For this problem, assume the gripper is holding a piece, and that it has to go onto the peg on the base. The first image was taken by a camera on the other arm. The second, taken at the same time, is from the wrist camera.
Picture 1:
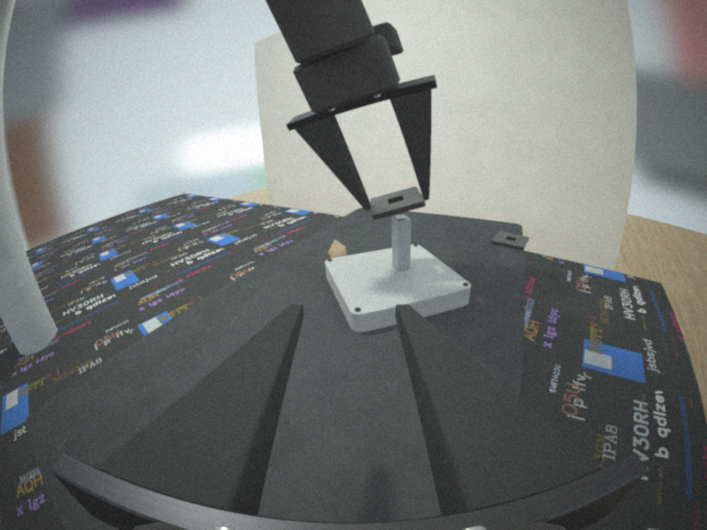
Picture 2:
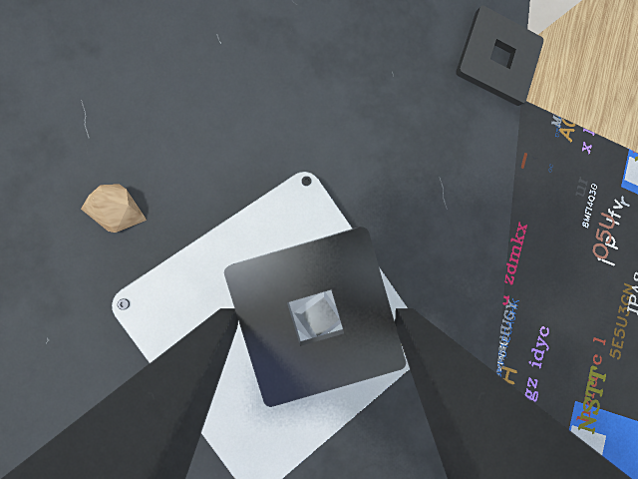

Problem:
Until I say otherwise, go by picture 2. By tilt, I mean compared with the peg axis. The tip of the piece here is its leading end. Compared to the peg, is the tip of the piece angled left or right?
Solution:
Right.

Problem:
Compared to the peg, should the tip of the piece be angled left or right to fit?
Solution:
Left.

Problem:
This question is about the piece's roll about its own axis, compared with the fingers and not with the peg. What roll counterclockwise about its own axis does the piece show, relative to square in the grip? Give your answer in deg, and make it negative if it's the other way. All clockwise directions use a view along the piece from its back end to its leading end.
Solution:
16

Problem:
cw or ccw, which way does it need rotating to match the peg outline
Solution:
ccw

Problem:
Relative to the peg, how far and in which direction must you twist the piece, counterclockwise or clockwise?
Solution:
Twist it 19° counterclockwise.

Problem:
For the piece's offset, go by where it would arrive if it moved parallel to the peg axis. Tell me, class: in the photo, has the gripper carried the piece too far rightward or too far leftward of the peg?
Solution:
It has carried it too far leftward.

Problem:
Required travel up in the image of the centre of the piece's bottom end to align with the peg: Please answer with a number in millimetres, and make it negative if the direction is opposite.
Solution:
-2

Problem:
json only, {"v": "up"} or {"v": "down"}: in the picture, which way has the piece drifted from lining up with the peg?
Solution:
{"v": "up"}

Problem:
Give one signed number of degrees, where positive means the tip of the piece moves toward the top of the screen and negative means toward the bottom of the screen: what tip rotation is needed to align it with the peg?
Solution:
-8
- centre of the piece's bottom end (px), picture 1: [396, 204]
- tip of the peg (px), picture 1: [401, 216]
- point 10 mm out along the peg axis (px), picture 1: [400, 205]
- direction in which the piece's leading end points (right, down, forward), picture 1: [0.31, 0.85, 0.43]
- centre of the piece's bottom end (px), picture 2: [315, 314]
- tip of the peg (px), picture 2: [320, 316]
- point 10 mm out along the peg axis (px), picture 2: [328, 319]
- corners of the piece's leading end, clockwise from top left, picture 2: [225, 265], [364, 224], [404, 362], [267, 401]
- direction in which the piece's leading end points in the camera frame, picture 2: [0.00, -0.06, 1.00]
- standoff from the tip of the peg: 10 mm
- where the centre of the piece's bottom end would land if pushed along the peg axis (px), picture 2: [309, 311]
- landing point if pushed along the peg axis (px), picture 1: [397, 215]
